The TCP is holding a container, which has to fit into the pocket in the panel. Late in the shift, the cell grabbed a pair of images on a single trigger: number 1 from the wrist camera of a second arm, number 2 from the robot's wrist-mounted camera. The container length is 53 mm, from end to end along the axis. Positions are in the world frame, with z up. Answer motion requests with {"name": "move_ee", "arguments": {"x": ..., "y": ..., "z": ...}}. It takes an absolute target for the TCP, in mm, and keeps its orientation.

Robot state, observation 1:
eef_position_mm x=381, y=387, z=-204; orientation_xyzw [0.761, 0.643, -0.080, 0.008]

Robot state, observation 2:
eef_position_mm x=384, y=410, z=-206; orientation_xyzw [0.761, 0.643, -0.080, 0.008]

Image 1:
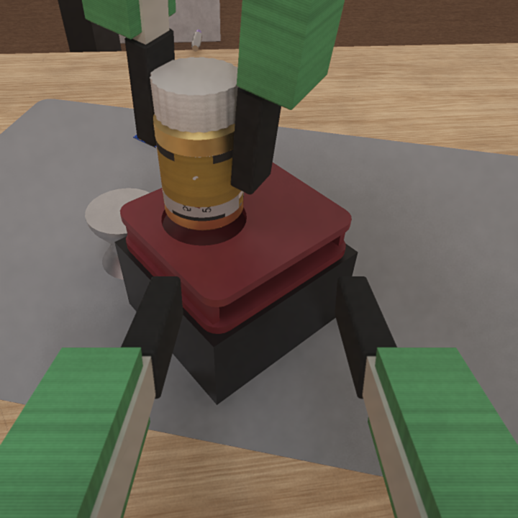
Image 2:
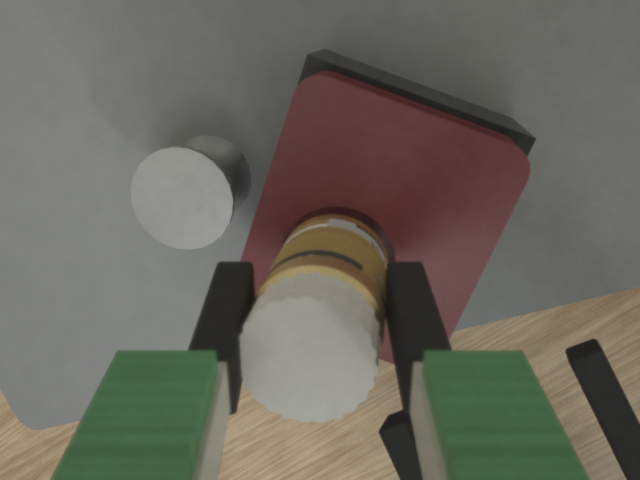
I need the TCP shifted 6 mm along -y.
{"name": "move_ee", "arguments": {"x": 384, "y": 404, "z": -206}}

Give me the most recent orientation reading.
[0.761, 0.643, -0.080, 0.008]

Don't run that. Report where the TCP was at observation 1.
x=381, y=387, z=-204
